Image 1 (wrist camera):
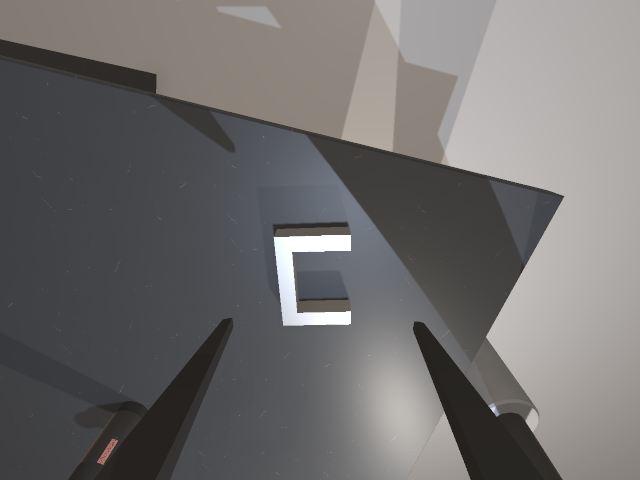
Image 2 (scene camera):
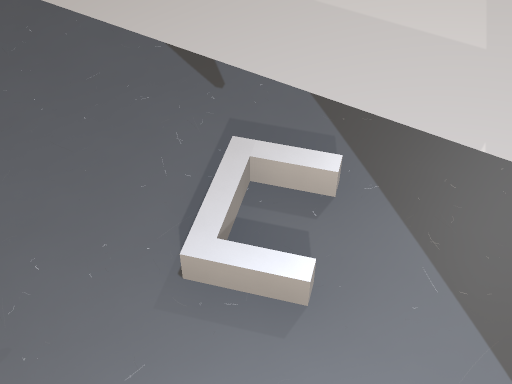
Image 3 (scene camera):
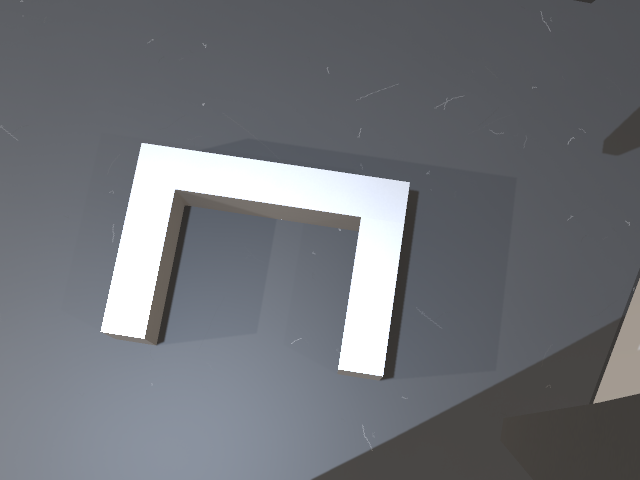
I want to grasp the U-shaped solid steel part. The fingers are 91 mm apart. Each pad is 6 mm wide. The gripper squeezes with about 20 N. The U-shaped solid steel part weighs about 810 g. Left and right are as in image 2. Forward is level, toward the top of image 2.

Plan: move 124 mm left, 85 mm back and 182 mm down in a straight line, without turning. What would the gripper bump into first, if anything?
The U-shaped solid steel part
